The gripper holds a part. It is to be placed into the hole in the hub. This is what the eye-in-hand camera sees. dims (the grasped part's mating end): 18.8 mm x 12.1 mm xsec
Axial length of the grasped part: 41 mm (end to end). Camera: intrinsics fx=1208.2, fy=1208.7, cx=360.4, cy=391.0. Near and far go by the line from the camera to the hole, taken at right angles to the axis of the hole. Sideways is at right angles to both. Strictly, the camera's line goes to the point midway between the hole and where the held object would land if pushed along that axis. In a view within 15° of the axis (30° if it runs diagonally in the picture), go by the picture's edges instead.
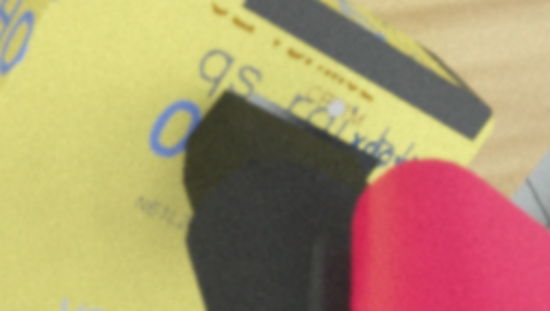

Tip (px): (260, 162)
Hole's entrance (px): (290, 172)
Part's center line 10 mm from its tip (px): (283, 221)
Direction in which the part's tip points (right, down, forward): [-0.29, -0.73, 0.61]
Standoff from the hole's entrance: 2.3 mm
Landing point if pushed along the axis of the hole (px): (253, 152)
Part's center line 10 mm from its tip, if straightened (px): (292, 209)

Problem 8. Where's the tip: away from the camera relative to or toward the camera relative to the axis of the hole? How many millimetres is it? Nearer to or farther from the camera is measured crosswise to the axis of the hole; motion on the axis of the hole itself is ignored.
5.2 mm toward

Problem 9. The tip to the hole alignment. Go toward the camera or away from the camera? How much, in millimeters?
5.2 mm away

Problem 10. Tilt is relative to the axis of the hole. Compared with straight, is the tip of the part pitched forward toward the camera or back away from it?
The tip is pitched forward toward the camera.

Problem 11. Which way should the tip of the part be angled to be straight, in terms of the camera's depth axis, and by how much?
Away from the camera, 4°

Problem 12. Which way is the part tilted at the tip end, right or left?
Right
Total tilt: 10°
